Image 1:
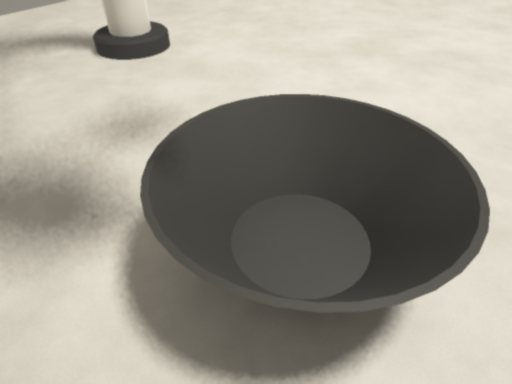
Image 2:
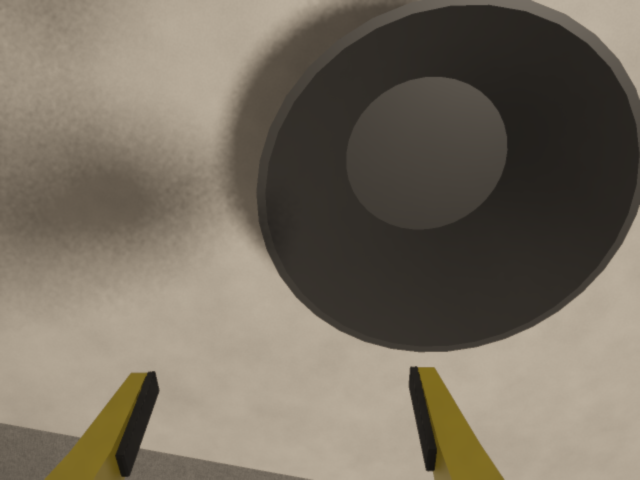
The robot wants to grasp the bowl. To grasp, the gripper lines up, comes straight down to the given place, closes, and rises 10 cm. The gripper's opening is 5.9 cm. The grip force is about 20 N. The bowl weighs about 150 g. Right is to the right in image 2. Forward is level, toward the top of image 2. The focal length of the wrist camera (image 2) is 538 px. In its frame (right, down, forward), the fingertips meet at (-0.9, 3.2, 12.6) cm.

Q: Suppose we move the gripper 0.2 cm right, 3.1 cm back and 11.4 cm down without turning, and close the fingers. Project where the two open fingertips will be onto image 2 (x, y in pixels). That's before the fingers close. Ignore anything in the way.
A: (239, 250) and (370, 248)

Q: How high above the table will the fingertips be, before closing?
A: 3.8 cm

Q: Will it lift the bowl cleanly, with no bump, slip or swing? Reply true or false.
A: false
